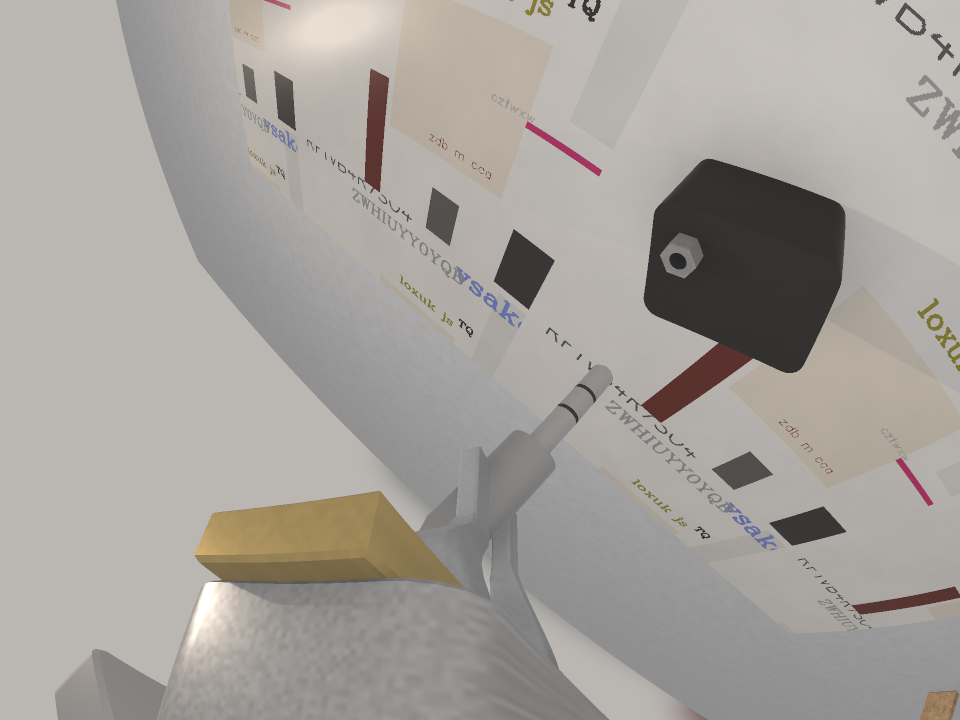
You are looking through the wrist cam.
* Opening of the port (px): (677, 261)
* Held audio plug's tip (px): (604, 372)
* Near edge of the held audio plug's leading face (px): (607, 368)
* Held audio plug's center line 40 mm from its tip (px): (504, 481)
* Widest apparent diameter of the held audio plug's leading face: 17 px
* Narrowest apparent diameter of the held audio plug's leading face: 10 px
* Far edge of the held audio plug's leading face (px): (601, 375)
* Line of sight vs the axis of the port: 36 deg
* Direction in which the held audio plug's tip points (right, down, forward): [0.68, -0.59, 0.43]

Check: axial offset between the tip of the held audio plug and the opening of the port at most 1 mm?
No
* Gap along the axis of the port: 62 mm
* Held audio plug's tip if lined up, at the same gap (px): (595, 371)
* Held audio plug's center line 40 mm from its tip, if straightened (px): (512, 486)
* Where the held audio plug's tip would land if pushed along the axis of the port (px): (685, 260)

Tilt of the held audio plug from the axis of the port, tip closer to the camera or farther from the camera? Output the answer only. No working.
Closer

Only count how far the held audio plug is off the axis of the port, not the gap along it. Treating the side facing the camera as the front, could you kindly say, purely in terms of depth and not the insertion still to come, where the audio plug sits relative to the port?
In front of it

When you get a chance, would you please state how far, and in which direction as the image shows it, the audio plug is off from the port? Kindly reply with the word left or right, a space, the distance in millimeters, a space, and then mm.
right 2 mm

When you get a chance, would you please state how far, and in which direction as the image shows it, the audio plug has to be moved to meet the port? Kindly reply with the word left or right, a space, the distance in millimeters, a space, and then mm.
left 2 mm

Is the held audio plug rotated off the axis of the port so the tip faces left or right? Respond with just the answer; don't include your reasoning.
Right

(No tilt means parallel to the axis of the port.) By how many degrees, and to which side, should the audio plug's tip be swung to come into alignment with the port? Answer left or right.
3 degrees, left
